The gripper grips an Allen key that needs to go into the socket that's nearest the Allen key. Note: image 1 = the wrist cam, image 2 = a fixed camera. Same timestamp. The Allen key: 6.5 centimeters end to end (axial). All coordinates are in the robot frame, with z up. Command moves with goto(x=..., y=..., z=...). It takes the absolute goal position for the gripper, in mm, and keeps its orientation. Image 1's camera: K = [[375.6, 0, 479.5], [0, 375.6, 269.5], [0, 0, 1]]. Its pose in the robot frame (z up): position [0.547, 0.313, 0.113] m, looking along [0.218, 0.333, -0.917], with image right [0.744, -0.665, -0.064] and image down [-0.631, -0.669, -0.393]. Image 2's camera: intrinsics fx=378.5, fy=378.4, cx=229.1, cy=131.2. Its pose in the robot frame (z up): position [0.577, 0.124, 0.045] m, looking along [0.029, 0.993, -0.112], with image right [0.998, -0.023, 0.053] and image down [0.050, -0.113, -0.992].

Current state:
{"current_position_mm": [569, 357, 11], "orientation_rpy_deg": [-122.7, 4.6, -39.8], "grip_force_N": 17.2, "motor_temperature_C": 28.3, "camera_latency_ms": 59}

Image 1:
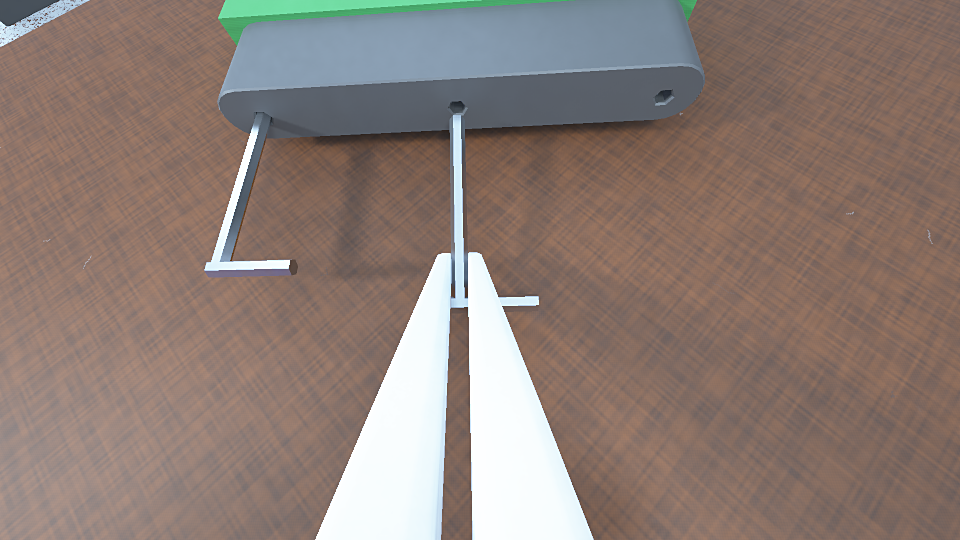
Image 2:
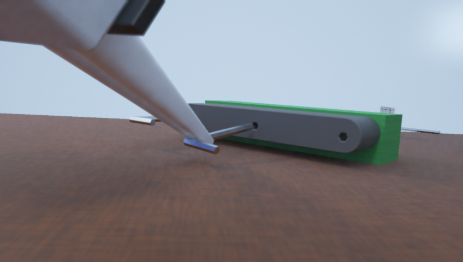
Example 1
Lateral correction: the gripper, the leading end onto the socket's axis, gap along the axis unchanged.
goto(x=569, y=357, z=11)

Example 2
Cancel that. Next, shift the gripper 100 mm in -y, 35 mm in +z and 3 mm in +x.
goto(x=572, y=257, z=46)
